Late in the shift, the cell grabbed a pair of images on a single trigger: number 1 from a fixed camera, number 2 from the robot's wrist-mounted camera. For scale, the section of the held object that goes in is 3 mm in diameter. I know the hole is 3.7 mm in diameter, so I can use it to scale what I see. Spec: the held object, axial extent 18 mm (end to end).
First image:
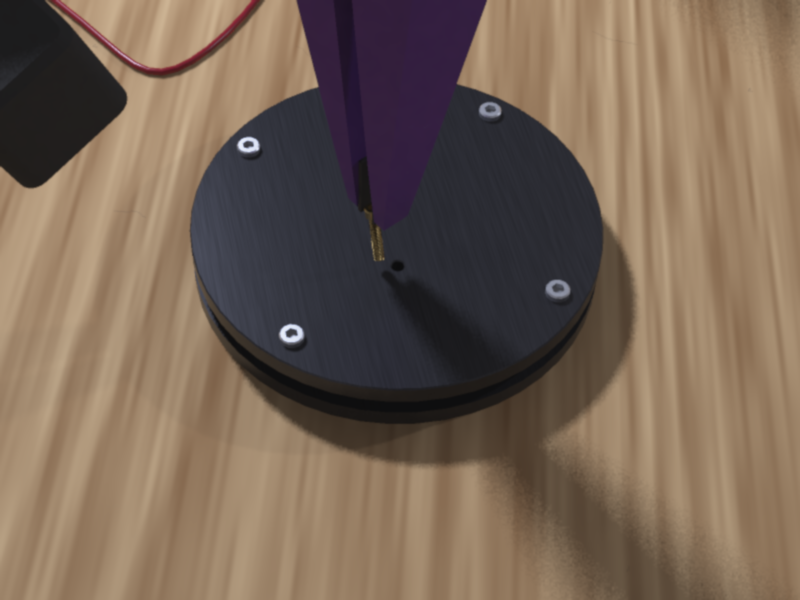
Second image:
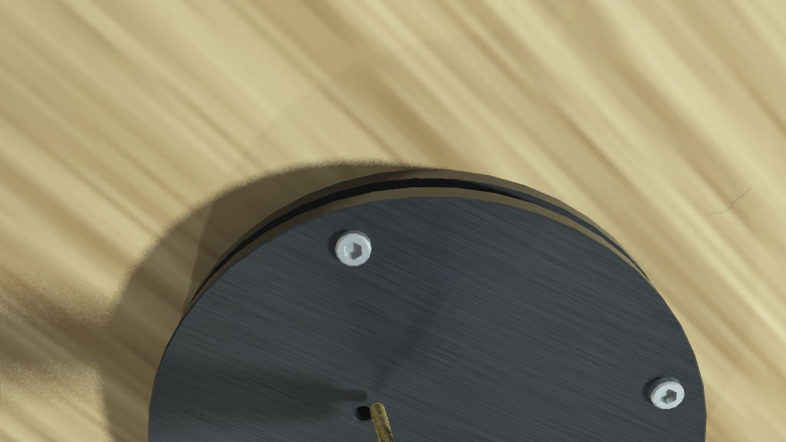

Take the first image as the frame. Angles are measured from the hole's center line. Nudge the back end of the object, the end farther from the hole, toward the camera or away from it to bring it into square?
Toward the camera
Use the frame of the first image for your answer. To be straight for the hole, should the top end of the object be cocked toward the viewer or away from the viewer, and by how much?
Toward the viewer, 9°
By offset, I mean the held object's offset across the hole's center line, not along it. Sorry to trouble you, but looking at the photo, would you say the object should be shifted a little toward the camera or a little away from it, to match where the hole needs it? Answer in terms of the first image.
away
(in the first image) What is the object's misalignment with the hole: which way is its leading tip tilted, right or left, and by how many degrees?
Right, 7 degrees
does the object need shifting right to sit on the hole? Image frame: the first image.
yes
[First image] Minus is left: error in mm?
-5.2 mm
